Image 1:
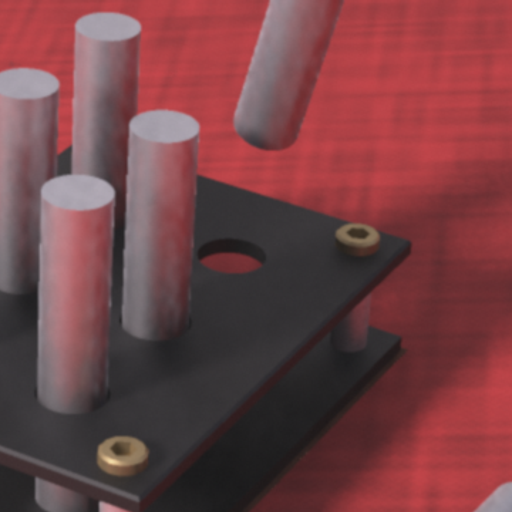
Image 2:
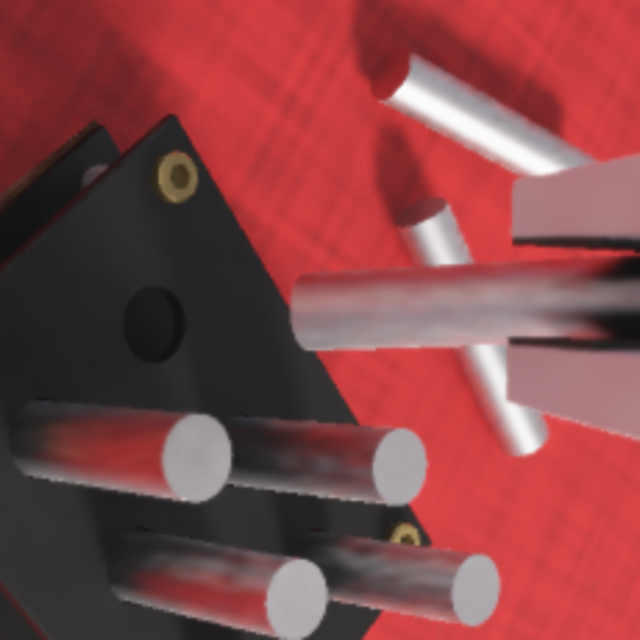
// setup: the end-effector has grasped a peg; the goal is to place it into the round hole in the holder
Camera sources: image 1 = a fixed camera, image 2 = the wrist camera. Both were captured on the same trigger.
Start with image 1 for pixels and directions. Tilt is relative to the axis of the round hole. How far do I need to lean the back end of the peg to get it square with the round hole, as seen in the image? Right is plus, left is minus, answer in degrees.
-10.1°
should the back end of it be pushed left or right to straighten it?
left
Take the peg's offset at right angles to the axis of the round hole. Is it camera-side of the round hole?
Yes.
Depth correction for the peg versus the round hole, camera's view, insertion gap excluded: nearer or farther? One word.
farther
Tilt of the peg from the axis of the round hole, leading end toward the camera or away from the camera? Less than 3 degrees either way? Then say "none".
away
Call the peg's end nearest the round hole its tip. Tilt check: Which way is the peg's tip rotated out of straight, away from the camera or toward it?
The tip is rotated 17.5° away from the camera.
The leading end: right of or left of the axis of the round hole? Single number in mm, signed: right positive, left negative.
3.3
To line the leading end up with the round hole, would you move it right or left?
left
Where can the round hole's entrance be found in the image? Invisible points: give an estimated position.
[231, 255]
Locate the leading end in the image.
[266, 126]
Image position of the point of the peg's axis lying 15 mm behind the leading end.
[293, 41]
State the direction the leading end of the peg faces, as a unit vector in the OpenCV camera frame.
[-0.21, 0.62, 0.76]
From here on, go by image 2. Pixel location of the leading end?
[308, 311]
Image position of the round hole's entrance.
[154, 324]
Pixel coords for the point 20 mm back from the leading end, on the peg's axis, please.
[482, 303]
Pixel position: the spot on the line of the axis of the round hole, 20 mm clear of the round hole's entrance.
[266, 325]
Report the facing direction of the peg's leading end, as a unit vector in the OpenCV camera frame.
[-0.95, 0.04, 0.31]
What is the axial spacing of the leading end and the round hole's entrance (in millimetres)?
21.2
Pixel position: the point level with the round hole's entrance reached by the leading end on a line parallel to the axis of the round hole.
[187, 311]
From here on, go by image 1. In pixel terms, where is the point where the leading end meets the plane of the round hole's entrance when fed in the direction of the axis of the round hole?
[256, 272]
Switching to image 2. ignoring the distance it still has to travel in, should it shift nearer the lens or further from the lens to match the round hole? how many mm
nearer the lens, 4.9 mm
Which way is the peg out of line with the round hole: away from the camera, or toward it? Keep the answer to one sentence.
It is out of line away from the camera.
